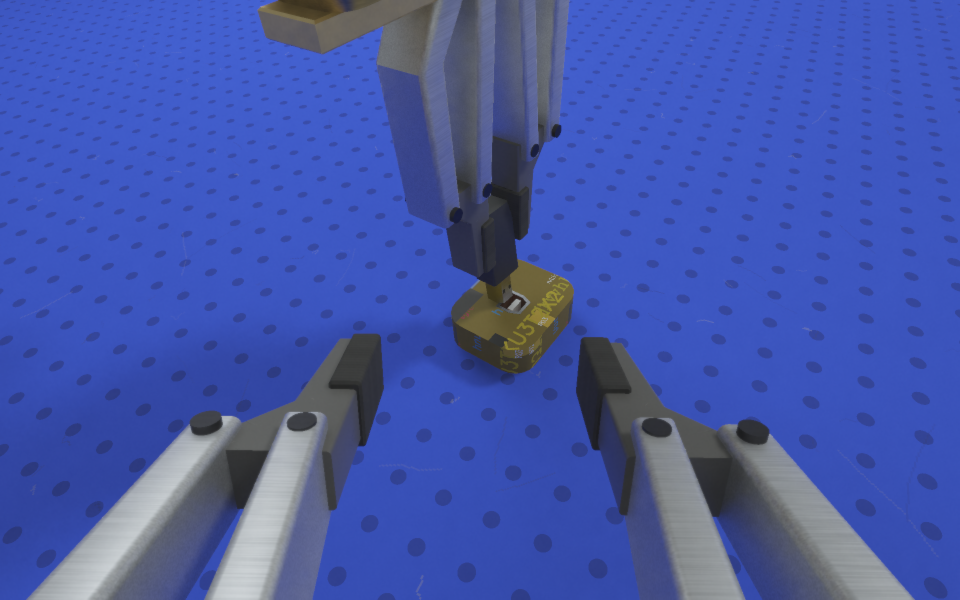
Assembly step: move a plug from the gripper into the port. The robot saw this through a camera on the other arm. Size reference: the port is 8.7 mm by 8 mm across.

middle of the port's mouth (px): (514, 303)
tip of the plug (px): (501, 296)
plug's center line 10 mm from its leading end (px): (498, 277)
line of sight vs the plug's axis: 49°
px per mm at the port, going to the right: 2.5
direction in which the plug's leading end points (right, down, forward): [0.14, 0.74, 0.65]
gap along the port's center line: 0.6 mm
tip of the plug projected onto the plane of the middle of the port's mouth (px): (501, 297)
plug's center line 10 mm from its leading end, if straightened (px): (500, 278)
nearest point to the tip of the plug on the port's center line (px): (514, 302)

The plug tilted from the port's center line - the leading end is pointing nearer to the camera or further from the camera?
nearer

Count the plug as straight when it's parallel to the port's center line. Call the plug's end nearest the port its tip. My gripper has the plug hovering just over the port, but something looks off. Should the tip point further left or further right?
Further left.

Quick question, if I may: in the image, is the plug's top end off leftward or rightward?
It is off 6° leftward.

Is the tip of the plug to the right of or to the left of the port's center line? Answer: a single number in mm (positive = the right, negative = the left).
-5.1

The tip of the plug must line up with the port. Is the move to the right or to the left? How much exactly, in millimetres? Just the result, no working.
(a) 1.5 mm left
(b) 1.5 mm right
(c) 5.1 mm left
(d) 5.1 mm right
d

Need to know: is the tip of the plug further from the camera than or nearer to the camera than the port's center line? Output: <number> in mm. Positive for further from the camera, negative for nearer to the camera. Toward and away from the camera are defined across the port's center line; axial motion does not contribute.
3.3

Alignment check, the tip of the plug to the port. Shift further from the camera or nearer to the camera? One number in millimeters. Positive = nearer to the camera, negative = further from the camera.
3.3
